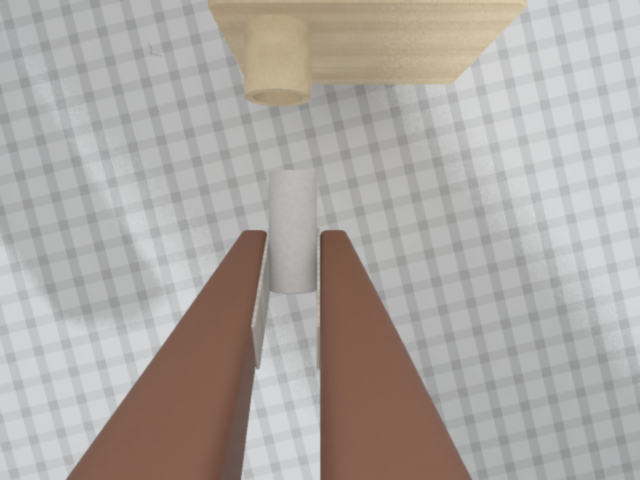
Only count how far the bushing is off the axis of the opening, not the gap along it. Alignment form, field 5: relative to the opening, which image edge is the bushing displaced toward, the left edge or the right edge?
Right edge
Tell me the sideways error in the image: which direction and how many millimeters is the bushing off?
Right, 3 mm
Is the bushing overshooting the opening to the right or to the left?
right
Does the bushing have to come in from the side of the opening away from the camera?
No
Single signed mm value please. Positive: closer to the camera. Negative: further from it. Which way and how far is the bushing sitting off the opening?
2
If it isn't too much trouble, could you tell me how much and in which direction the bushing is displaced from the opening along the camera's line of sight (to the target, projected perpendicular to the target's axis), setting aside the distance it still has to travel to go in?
2 mm toward the camera
